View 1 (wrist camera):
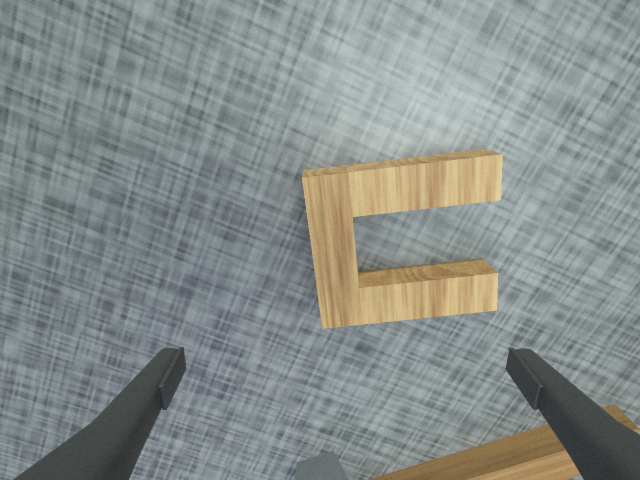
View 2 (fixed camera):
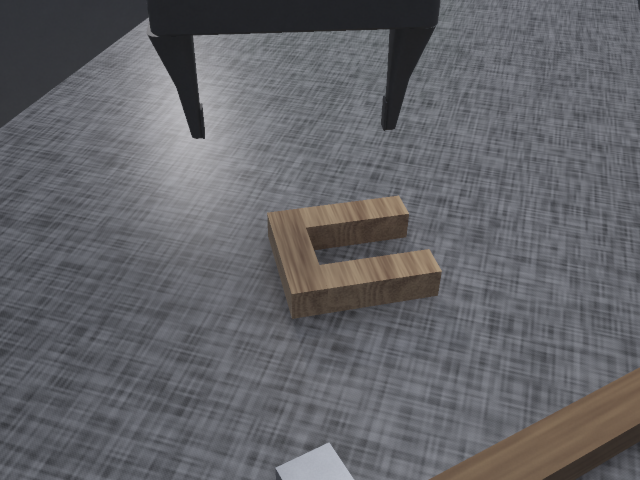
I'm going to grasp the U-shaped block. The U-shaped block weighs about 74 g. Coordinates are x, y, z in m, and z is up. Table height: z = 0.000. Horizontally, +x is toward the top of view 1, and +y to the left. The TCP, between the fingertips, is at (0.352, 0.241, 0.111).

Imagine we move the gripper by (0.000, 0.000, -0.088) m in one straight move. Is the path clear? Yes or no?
Yes

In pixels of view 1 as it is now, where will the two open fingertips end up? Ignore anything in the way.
(236, 256) and (434, 257)

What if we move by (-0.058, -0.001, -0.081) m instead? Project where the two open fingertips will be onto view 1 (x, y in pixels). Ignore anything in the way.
(243, 355) and (429, 356)

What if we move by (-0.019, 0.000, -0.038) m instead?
(217, 341) and (461, 341)

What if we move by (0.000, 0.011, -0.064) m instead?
(203, 275) and (424, 275)

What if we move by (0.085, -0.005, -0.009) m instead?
(179, 80) and (561, 82)
